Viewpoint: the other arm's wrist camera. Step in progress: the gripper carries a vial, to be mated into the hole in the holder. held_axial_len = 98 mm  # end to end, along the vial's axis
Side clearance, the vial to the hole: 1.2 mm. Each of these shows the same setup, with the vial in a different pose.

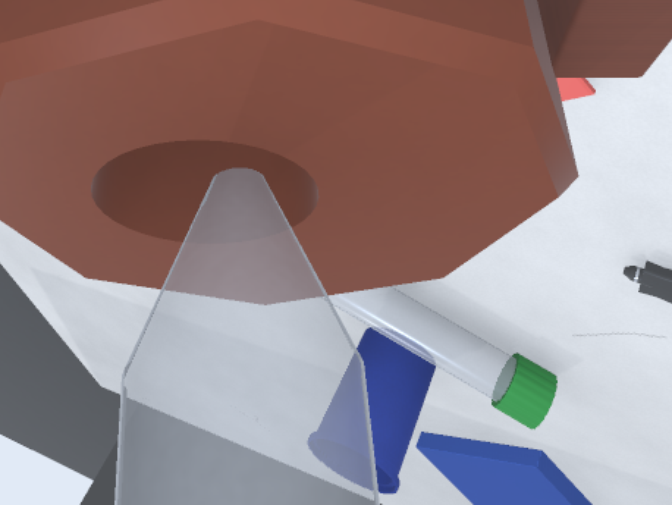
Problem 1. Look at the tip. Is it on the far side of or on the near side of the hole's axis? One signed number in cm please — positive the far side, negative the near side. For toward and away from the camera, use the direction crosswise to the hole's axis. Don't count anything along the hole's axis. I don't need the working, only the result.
-0.49

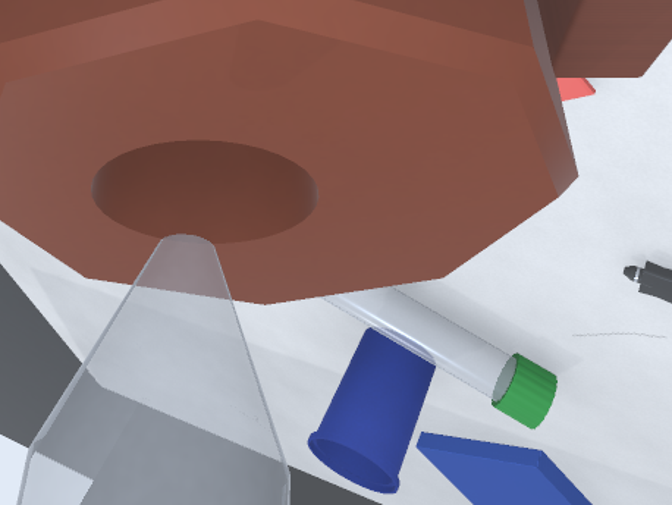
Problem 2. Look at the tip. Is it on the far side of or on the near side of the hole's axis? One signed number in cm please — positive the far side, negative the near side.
-0.59

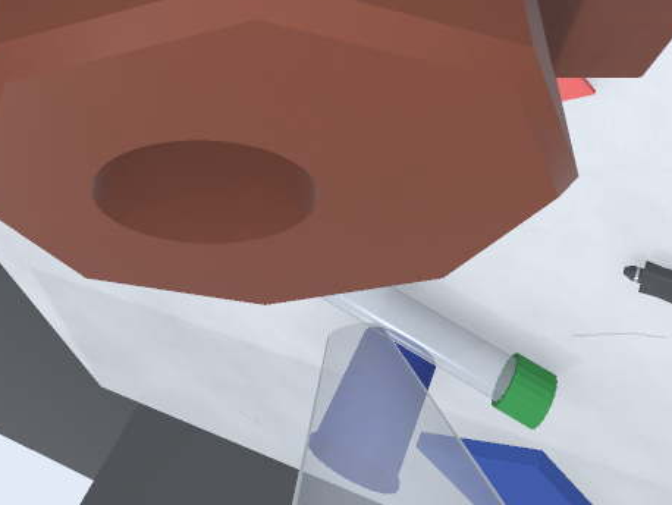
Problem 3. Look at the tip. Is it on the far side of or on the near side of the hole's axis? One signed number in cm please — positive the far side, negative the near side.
-0.36

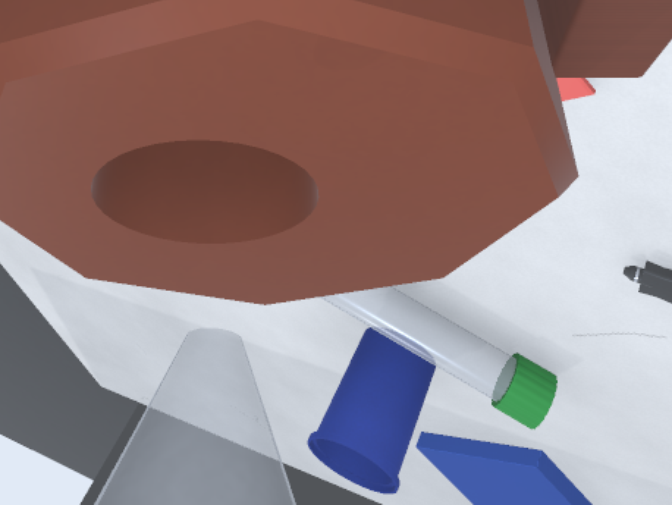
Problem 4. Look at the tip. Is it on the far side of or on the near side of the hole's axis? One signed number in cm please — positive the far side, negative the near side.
-0.13

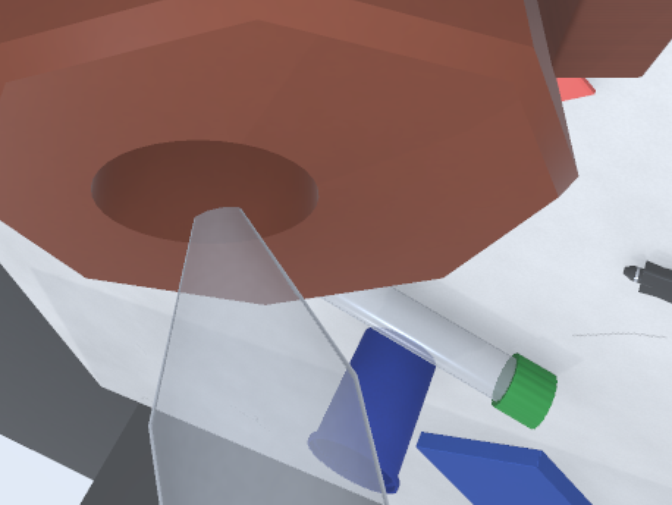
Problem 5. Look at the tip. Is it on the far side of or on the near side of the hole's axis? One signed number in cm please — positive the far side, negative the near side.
0.17

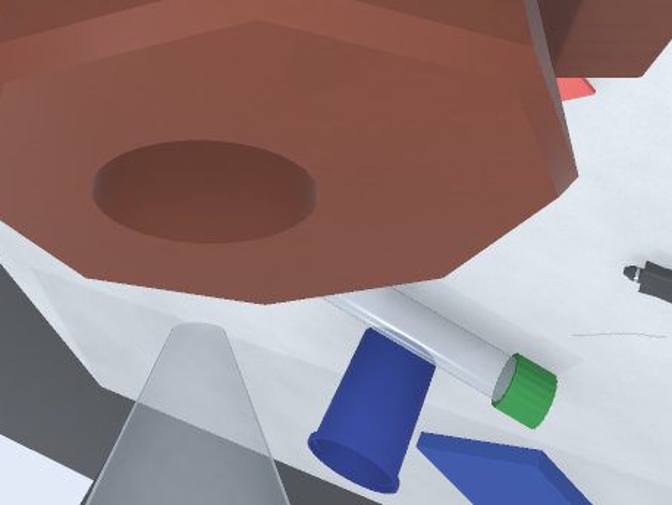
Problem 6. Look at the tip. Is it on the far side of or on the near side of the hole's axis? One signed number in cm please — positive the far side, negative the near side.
0.00
